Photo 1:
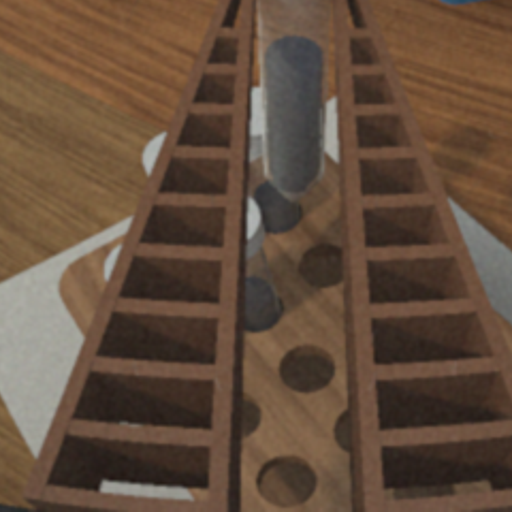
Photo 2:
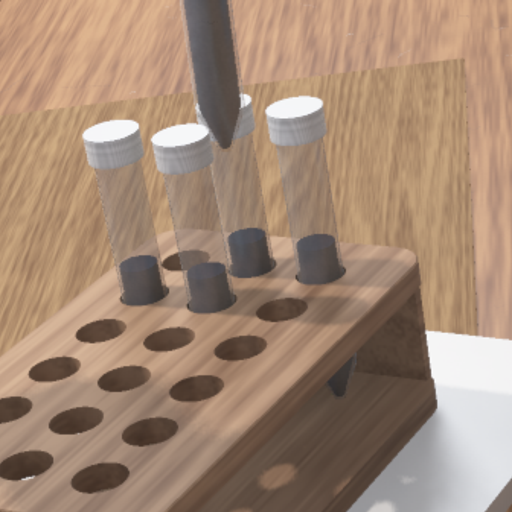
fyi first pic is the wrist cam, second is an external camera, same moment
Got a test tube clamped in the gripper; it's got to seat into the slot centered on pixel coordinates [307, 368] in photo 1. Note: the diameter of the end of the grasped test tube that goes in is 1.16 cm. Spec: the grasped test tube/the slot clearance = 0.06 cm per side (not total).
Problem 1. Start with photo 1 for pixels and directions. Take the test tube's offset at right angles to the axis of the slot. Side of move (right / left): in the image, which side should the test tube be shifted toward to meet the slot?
Left
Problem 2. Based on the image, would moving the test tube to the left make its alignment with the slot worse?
No
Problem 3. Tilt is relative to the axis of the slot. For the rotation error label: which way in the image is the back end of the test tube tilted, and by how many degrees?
Right, 6°
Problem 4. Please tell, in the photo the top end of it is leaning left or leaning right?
right
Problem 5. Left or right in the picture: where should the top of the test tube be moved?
Left
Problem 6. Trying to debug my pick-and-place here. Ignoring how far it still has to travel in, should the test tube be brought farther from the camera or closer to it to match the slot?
Closer
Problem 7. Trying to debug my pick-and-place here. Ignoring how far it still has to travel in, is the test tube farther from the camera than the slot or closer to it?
Farther
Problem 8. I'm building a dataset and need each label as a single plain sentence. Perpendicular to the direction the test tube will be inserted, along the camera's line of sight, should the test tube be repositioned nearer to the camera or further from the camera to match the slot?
It should be repositioned nearer to the camera.
